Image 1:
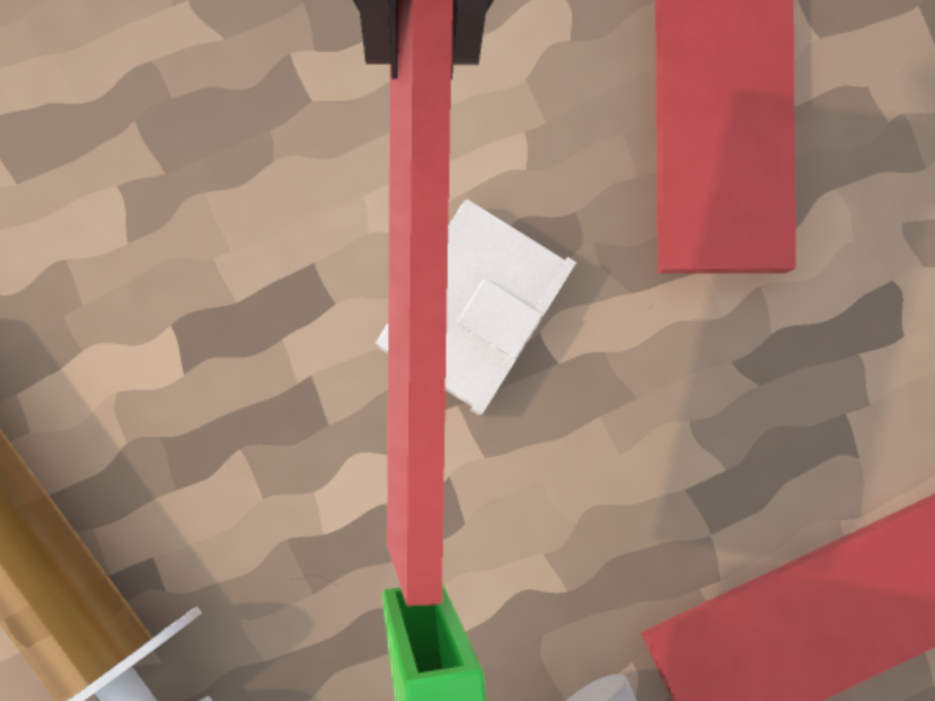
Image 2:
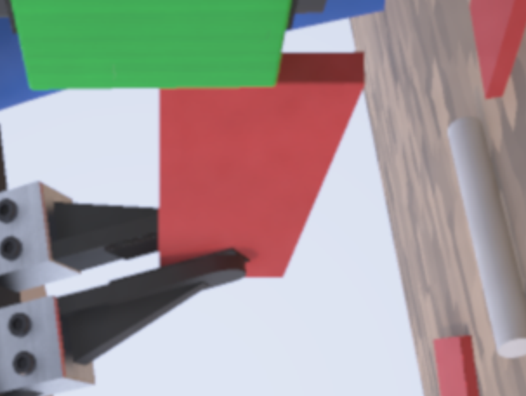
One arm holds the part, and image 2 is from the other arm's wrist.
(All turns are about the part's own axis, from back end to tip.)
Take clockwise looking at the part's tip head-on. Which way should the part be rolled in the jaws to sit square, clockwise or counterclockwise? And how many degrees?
Counterclockwise, 7 degrees
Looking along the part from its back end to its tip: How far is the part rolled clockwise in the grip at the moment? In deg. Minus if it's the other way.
-7
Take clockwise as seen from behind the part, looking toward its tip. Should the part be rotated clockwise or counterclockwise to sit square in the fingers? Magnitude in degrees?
Clockwise, 7 degrees
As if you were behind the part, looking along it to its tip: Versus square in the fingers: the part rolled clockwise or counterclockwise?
Counterclockwise
